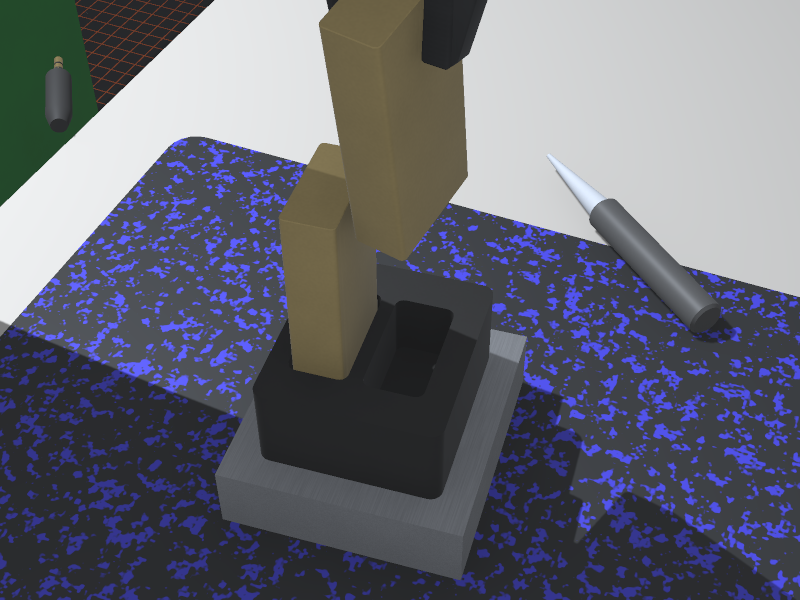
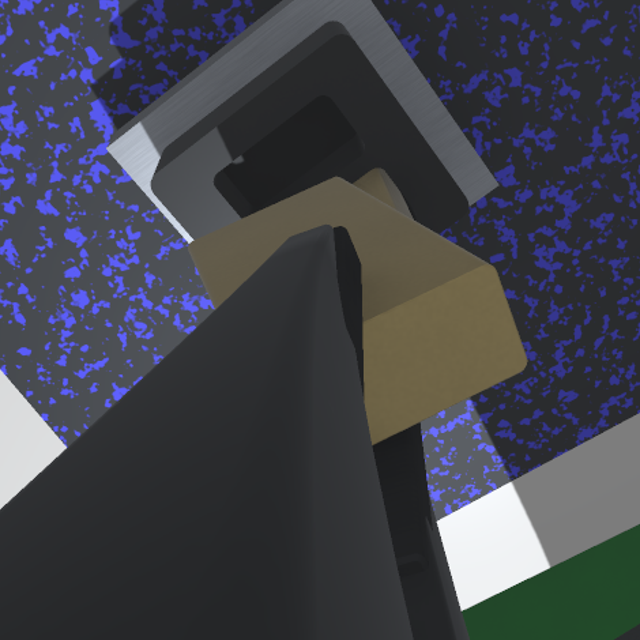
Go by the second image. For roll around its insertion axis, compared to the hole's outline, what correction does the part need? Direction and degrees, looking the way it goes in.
Counterclockwise 16°

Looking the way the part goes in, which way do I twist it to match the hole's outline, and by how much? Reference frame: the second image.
Counterclockwise, 16°

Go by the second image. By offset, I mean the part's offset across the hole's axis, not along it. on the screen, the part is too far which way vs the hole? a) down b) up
a

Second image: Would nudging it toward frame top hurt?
No

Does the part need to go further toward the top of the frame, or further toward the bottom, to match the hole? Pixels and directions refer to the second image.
Further toward the top

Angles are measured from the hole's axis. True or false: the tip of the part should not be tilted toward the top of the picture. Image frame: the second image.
False

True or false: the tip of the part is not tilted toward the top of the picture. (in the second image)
True

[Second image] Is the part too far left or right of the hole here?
left

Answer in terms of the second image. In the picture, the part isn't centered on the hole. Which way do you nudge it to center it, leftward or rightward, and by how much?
Rightward, 3.2 mm

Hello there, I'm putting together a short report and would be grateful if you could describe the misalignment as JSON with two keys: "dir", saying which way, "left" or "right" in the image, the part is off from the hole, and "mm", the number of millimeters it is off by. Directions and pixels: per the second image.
{"dir": "left", "mm": 3.2}

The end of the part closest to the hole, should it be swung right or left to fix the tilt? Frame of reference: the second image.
It should be swung right.

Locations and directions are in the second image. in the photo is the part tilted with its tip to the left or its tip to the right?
left

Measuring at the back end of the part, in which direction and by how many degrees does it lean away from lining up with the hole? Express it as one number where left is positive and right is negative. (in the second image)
-10°
